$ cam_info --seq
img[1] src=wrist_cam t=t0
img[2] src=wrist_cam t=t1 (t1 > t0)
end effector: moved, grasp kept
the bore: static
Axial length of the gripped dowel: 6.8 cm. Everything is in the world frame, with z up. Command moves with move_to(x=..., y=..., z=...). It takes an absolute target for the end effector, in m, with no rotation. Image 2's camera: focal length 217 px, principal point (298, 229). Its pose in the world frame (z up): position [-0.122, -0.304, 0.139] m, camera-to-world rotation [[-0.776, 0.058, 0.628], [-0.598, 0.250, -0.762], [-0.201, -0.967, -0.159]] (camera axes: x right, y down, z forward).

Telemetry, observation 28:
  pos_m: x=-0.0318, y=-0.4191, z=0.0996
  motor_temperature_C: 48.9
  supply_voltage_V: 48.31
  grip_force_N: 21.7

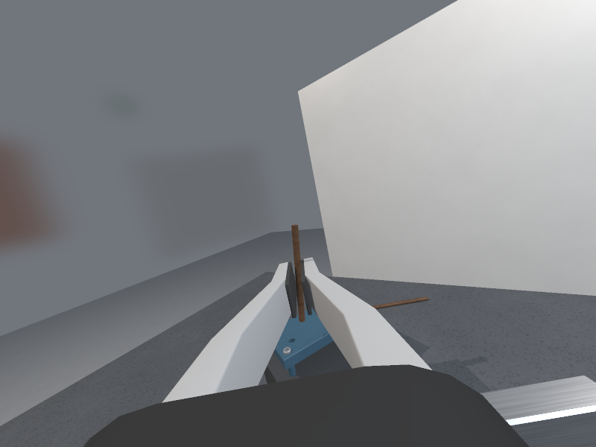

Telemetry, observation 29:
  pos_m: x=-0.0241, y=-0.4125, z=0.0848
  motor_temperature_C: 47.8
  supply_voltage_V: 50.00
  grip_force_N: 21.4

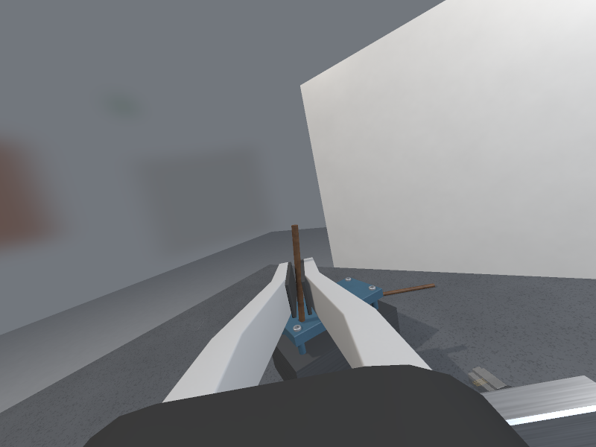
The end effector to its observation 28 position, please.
move_to(x=-0.0318, y=-0.4191, z=0.0996)
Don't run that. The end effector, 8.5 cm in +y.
move_to(x=-0.0241, y=-0.3275, z=0.0848)
